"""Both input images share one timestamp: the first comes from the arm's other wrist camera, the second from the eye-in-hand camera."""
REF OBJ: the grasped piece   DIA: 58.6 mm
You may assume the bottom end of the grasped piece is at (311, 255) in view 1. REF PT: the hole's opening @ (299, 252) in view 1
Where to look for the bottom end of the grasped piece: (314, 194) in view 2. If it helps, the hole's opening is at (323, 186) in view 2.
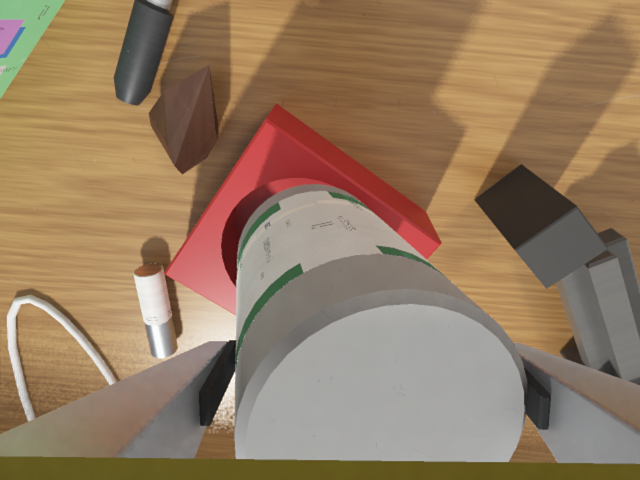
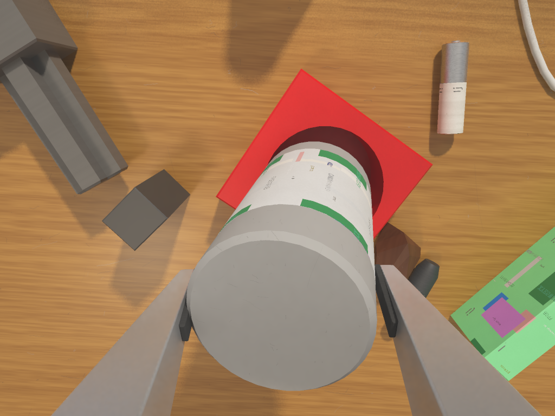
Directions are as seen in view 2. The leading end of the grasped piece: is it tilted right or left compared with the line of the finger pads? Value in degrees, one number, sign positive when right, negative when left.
10

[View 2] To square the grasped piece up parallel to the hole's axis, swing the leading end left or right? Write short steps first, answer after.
Leading end at (314, 194)
50 mm back along its center line: (301, 237)
If it were straight, that would be at (323, 222)
The difference has a component of 21.1 px left
At about 2.4 px/mm, that's 21.1 / 2.4 = 8.8 mm
Its back end leans asin(8.8 / 50) = 10° that way, so its leading end points right
Answer: Left

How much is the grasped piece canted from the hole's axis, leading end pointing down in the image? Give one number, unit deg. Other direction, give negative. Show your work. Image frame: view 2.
Leading end at (314, 194)
50 mm back along its center line: (301, 237)
If it were straight, that would be at (323, 222)
The difference has a component of 15.8 px down in the image
At about 2.28 px/mm, that's 15.8 / 2.28 = 6.9 mm
Its back end leans asin(6.9 / 50) = 8° that way, so its leading end points up in the image
Answer: -8

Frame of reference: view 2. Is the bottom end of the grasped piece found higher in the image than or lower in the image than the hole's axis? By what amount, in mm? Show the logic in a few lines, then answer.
Leading end at (314, 194), hole at (323, 186)
Gap along the axis ≈ 7.1 mm
Pushed straight in, it lands at (313, 191)
Its miss has a component of 4.9 px down in the image
Scale that way ≈ 1.79 px/mm
Offset = 4.9 / 1.79 = 2.7 mm
Answer: 2.7 mm lower

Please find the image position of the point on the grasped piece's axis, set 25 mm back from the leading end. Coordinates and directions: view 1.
(321, 278)

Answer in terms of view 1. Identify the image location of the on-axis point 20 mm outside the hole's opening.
(295, 276)

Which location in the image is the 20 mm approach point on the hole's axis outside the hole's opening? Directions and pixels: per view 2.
(327, 195)

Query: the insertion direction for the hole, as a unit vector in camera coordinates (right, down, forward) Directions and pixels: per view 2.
[0.01, -0.26, 0.97]

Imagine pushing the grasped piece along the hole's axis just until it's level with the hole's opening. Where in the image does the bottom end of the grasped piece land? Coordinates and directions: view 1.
(311, 247)

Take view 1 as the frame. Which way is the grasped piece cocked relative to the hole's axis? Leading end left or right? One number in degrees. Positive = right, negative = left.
-9

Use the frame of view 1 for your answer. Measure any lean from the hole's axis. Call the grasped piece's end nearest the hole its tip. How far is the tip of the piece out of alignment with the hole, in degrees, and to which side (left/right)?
9 degrees, left
